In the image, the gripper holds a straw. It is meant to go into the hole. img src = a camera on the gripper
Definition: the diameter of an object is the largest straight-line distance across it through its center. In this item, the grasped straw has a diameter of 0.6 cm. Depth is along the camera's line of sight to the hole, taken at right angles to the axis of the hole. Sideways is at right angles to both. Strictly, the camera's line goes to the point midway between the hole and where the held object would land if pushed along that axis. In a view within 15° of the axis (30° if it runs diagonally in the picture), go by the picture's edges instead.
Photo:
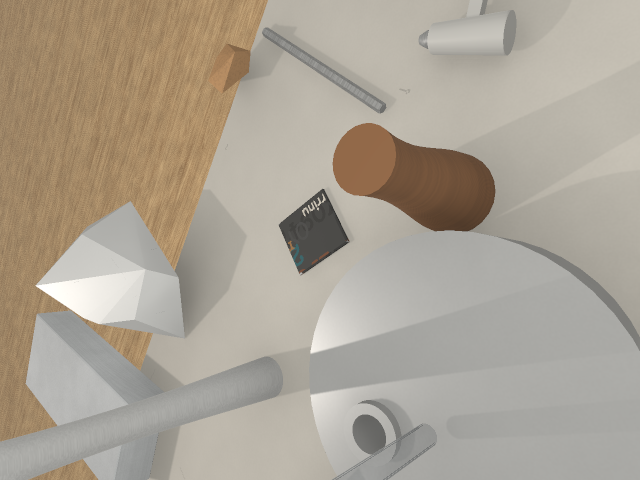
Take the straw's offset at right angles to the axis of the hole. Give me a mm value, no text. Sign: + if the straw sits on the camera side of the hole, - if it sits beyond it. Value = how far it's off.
17.1
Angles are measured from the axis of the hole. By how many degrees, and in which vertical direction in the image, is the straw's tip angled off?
4° down
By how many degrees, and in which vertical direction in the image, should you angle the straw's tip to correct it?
4° up
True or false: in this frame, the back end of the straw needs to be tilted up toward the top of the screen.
False
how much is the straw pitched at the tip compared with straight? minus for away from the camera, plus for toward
+5°
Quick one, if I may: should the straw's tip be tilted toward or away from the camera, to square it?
Away
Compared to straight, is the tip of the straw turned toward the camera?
Yes
